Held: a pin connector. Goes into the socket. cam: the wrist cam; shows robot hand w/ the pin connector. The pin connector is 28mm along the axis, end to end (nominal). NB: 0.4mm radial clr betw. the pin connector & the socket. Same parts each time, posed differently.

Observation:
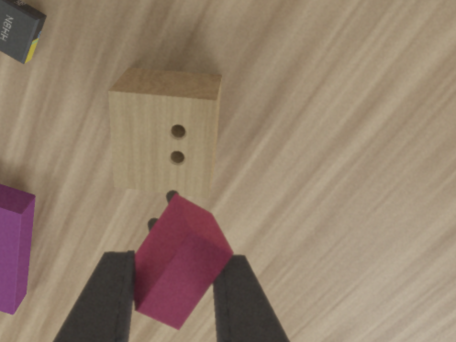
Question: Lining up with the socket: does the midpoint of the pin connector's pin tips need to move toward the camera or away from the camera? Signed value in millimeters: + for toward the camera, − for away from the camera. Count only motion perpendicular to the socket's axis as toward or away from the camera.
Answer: 6.3

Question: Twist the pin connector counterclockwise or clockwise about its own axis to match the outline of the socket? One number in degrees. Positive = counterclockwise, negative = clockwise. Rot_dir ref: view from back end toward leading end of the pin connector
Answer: 31.8

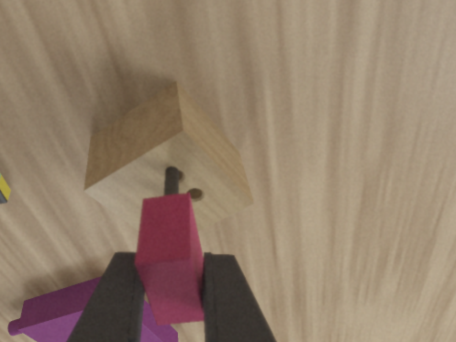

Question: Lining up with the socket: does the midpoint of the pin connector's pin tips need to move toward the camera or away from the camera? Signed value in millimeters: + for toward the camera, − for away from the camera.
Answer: -1.7

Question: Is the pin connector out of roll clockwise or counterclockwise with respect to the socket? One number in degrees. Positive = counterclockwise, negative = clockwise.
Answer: -25.8

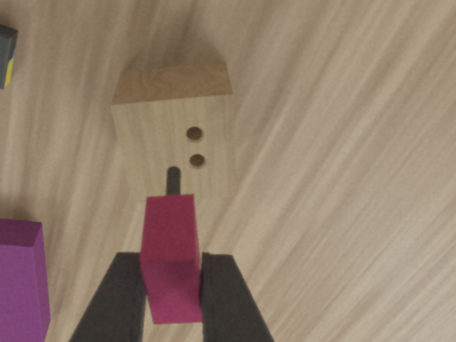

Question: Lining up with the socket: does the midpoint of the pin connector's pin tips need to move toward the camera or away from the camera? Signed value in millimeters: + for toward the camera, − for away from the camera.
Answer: 3.0

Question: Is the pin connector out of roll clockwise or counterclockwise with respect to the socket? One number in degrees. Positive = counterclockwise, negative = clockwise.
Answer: -0.5

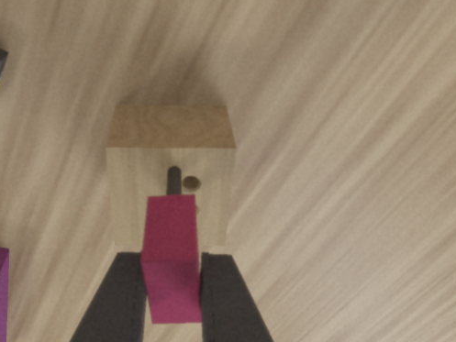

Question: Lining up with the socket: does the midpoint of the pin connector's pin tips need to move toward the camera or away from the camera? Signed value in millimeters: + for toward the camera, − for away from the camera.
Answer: -3.9

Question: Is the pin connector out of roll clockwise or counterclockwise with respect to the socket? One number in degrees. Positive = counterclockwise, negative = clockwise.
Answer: 5.1

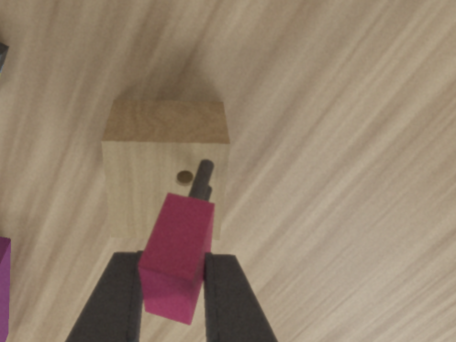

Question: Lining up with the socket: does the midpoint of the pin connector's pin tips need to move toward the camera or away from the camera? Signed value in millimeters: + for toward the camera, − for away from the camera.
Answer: -7.0

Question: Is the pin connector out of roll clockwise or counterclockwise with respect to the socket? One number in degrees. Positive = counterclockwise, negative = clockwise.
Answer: 0.0

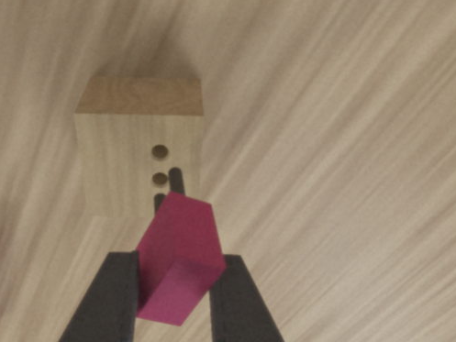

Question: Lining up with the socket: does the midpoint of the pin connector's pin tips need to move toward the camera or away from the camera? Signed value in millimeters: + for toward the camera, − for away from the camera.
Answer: 1.8

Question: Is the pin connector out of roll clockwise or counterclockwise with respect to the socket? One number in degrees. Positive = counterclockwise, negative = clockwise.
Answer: -24.3

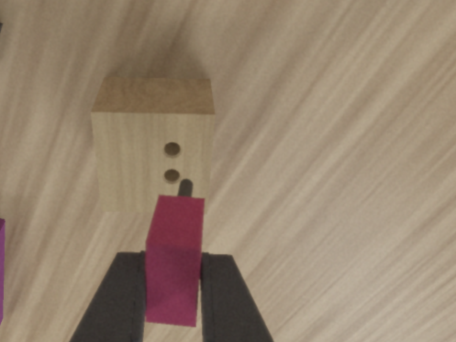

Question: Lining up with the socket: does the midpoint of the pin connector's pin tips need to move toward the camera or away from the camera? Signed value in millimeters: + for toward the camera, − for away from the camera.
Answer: 4.3

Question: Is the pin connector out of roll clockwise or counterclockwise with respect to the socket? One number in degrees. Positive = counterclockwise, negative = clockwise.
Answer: 0.0

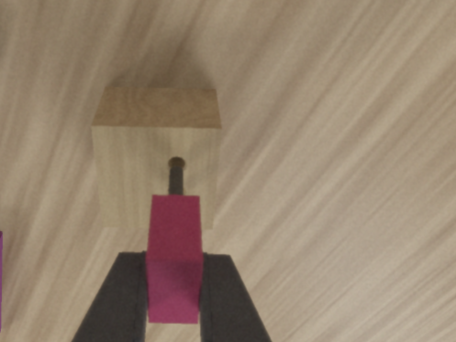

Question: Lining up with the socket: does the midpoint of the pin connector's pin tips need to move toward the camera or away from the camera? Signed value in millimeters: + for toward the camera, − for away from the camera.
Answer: 0.0

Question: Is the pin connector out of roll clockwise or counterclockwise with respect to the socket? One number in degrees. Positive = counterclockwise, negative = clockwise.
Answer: 0.0
